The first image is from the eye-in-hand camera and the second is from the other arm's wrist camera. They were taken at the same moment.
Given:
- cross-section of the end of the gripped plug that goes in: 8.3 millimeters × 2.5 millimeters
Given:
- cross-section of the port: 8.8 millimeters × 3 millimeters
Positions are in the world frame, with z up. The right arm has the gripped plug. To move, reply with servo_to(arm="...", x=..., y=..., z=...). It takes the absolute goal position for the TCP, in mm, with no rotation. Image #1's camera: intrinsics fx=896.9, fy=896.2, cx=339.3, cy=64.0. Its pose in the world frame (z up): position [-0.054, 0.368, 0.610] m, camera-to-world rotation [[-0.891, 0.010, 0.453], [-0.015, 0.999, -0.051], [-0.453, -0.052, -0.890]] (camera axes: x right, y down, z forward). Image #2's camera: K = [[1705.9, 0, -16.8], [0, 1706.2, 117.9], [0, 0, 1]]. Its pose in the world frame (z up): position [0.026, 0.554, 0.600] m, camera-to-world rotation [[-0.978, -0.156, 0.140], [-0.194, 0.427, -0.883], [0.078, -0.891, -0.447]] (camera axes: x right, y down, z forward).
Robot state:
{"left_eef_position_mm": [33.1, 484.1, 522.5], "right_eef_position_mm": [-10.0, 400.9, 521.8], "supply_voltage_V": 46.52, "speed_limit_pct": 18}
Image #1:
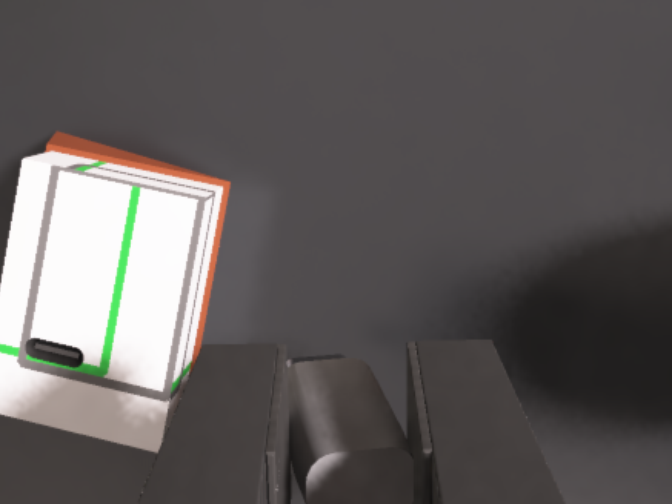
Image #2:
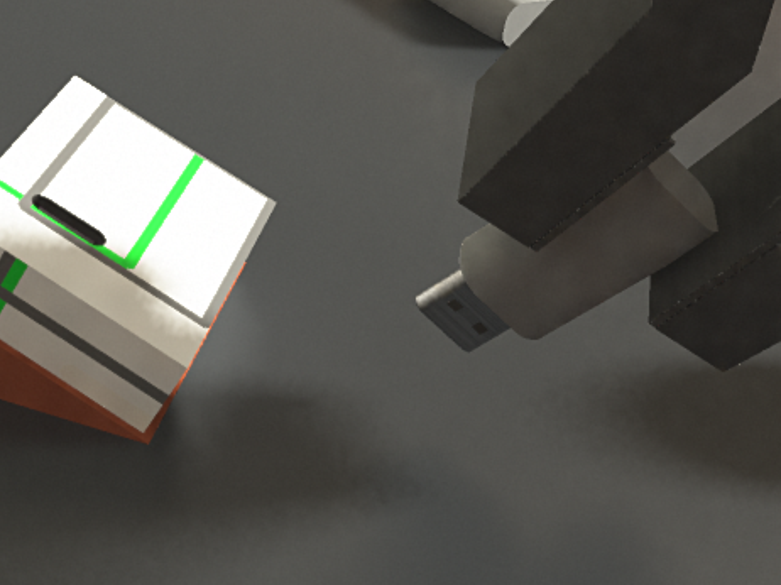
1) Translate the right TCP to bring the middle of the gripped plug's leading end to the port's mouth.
servo_to(arm="right", x=28.8, y=403.1, z=528.0)

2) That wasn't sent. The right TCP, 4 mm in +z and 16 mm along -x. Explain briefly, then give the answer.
Now at [-10.0, 400.9, 521.8]
Move by [-16.0, 0.0, 4.0]
x: -10.0 - 16.0 = -26.0
y: 400.9 + 0.0 = 400.9
z: 521.8 + 4.0 = 525.8
=> servo_to(arm="right", x=-26.0, y=400.9, z=525.8)
